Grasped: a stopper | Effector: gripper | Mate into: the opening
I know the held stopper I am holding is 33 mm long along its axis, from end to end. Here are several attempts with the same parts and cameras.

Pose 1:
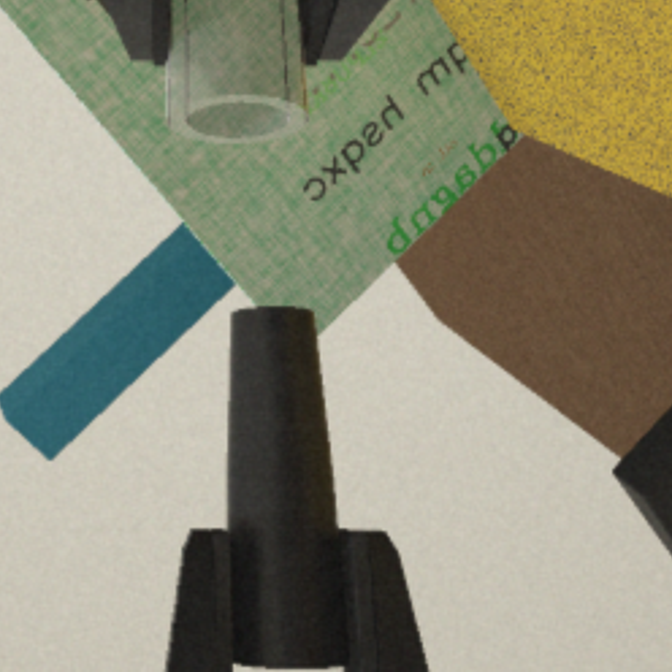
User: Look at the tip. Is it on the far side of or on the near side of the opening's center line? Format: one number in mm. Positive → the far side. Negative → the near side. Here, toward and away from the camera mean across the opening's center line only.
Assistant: 5
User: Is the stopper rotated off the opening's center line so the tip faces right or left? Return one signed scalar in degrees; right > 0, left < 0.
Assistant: 0

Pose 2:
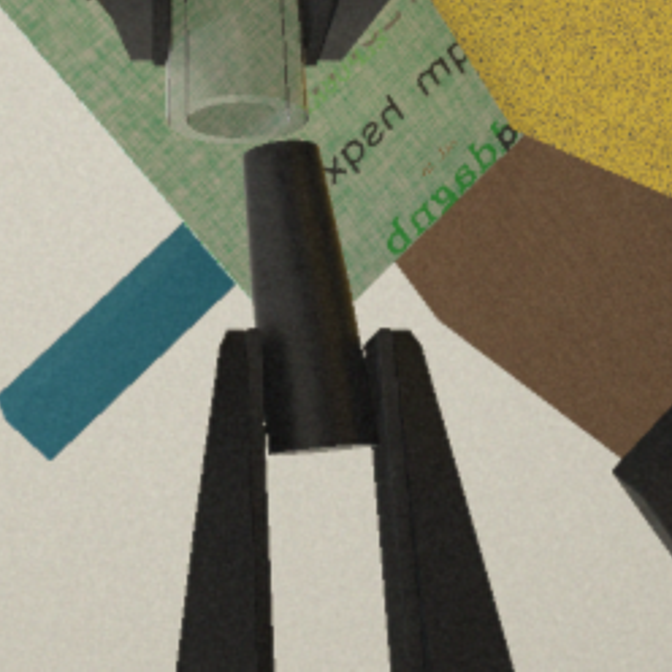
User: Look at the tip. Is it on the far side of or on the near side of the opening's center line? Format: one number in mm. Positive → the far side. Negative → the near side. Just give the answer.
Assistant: 6
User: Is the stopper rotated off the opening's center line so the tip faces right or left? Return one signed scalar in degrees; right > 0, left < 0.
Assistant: -5

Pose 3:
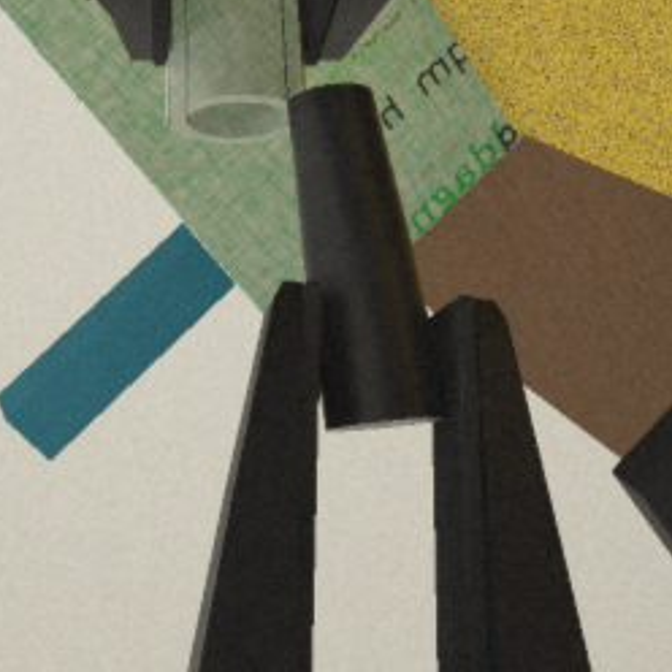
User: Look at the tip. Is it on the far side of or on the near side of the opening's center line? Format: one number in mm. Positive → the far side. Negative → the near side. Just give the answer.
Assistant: -7
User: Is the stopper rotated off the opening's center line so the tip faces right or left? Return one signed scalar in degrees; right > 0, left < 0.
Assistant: -5

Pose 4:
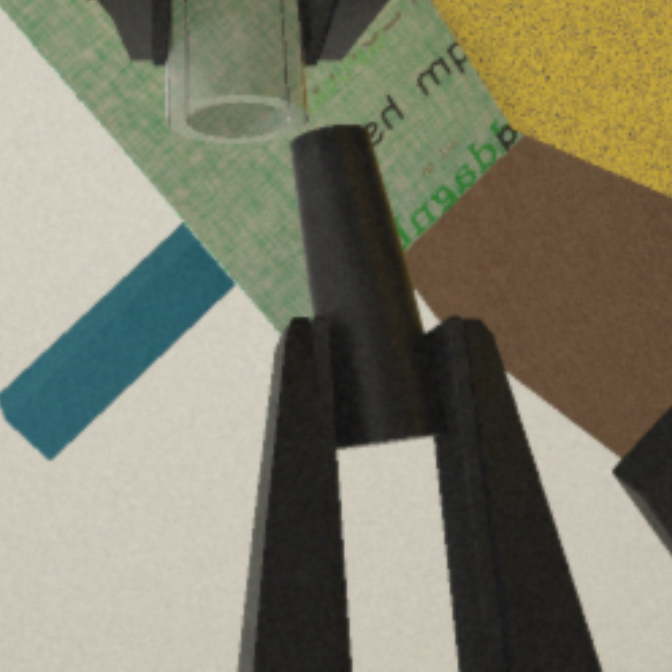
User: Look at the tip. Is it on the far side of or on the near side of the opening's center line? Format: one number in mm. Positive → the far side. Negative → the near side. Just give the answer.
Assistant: 3
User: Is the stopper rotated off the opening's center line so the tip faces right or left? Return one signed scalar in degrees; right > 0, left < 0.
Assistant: -7

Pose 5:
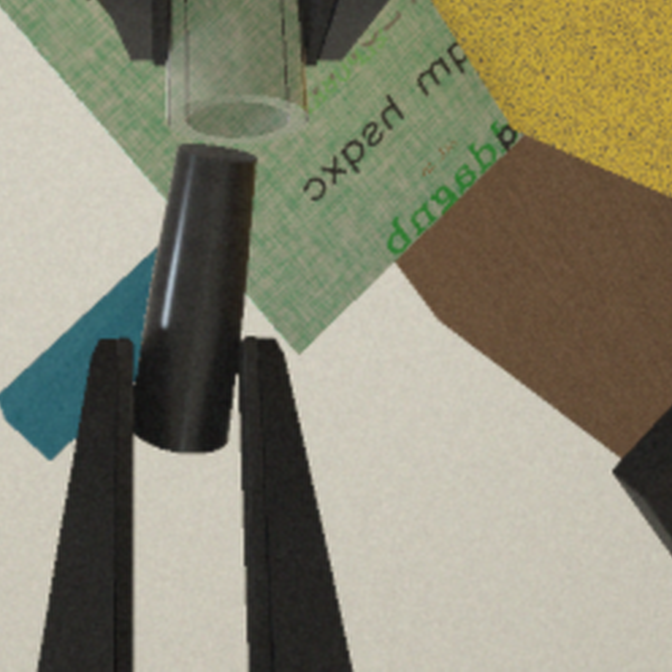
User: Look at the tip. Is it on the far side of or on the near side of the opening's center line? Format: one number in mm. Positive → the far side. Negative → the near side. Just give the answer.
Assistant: 1
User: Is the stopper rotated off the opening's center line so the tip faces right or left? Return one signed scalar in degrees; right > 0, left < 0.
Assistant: 9

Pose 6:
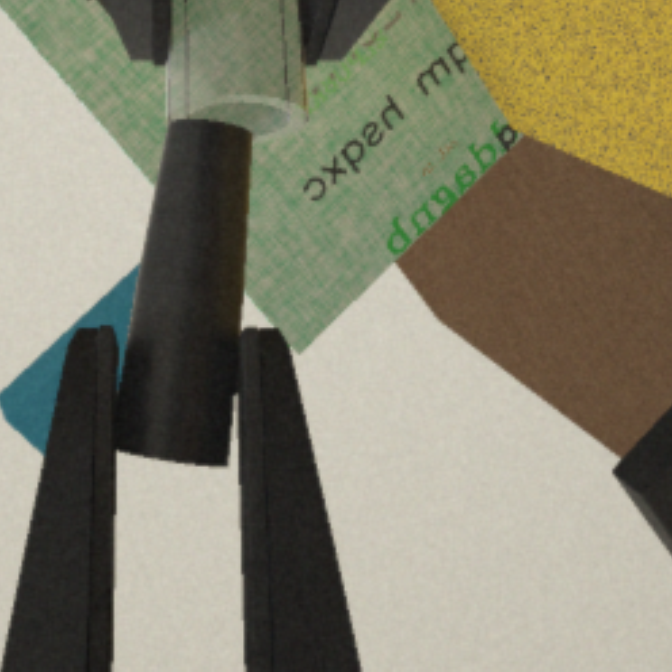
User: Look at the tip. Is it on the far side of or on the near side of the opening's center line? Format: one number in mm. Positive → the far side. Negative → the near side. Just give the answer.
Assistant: -7
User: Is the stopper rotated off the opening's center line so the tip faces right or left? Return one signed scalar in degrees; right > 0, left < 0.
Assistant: 8

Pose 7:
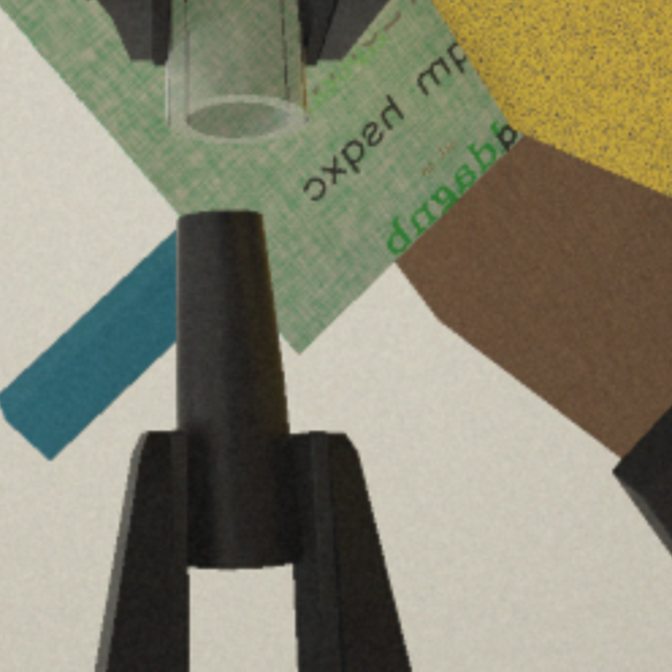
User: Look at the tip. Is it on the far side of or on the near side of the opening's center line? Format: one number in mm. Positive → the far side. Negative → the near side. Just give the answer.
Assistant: -3
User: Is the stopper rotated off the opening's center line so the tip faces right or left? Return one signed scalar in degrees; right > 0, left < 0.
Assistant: -2

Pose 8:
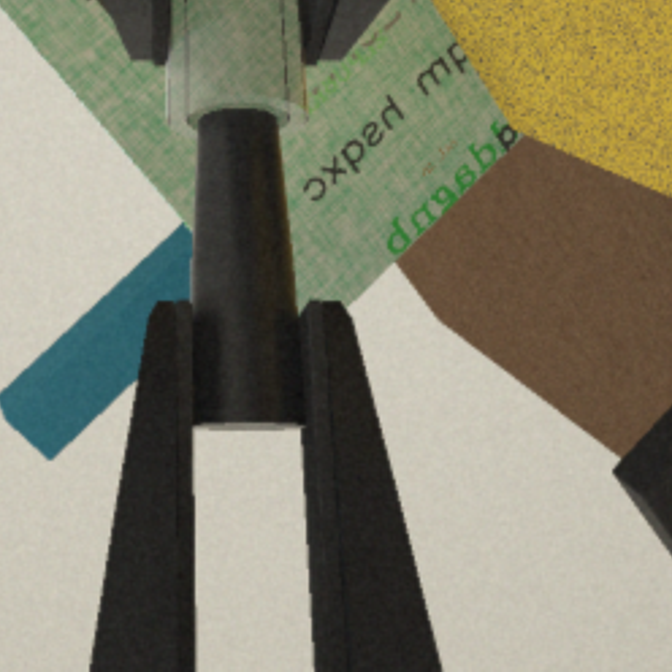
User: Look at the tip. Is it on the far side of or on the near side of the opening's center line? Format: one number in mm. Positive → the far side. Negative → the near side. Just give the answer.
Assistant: 0
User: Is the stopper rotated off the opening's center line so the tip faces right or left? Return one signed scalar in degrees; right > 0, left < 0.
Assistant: 0
